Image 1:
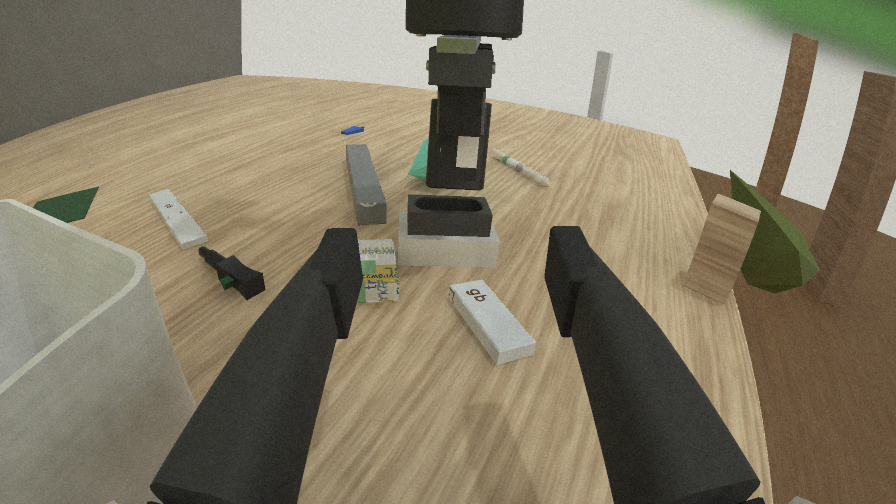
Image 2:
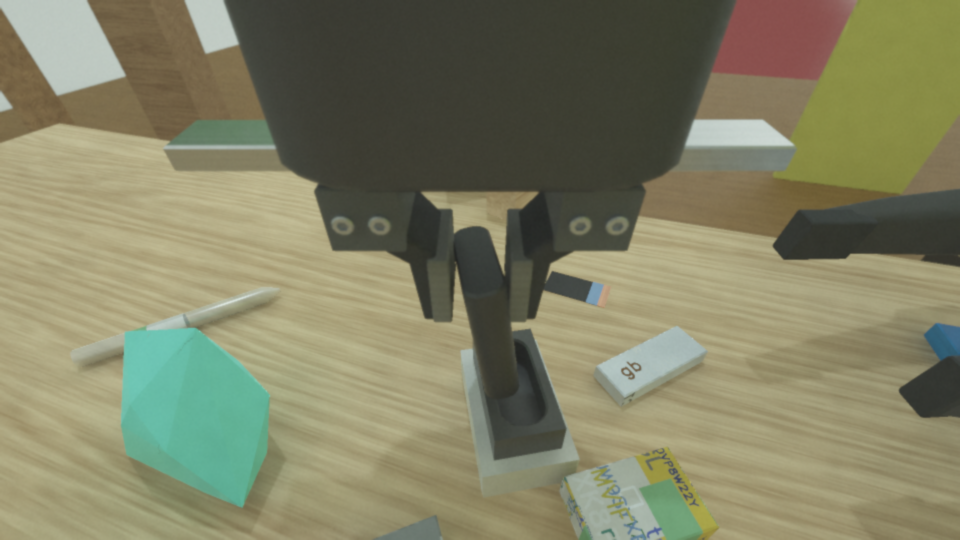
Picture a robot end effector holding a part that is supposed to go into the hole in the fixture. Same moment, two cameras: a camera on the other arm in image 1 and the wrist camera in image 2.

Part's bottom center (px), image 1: (454, 186)
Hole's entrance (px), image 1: (448, 204)
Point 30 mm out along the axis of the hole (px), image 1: (453, 150)
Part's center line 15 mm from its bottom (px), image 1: (456, 160)
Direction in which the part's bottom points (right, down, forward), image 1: [-0.08, 0.92, 0.37]
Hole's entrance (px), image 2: (514, 377)
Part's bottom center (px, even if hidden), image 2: (495, 360)
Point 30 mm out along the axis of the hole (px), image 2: (519, 320)
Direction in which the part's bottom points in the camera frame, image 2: [0.14, 0.75, 0.64]
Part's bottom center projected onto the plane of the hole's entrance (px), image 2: (494, 373)
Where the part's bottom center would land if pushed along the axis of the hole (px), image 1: (453, 199)

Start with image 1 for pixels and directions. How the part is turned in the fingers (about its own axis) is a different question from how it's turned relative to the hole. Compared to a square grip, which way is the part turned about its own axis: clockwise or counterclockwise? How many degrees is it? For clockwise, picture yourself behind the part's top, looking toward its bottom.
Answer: 10° counterclockwise

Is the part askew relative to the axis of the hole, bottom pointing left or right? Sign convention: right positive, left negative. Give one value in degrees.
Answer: 0

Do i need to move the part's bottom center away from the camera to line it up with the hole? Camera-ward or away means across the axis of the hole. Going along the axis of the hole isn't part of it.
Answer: No

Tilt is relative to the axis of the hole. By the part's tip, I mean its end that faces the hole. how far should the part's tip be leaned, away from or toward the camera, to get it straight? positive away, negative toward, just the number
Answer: +7°

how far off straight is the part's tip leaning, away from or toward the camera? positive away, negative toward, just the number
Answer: -7°

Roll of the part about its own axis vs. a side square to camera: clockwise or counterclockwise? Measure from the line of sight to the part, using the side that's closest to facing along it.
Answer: Counterclockwise

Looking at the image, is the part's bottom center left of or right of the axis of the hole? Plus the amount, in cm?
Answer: 0.2 cm right

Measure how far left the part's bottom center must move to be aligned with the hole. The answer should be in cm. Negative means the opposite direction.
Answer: 0.2
